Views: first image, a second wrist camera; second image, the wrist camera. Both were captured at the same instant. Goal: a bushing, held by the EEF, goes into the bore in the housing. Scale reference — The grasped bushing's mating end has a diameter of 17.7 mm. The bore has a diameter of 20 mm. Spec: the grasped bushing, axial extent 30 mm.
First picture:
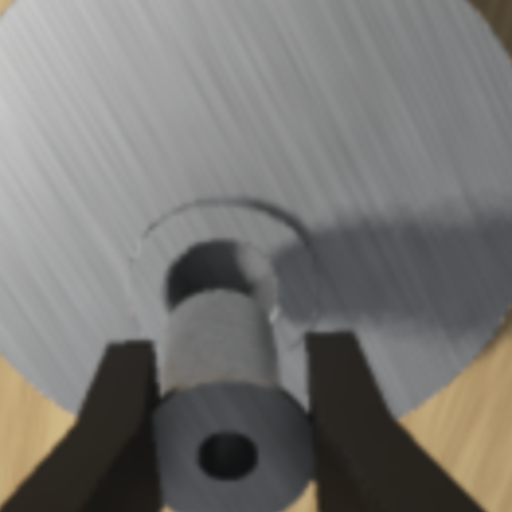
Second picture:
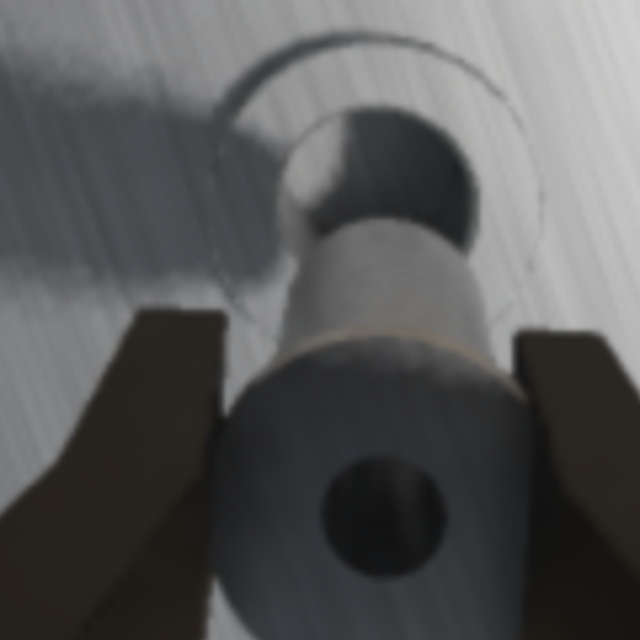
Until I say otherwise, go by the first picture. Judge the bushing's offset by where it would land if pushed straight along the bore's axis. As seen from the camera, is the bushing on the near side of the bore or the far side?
near

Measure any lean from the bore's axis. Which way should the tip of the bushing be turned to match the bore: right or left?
Right
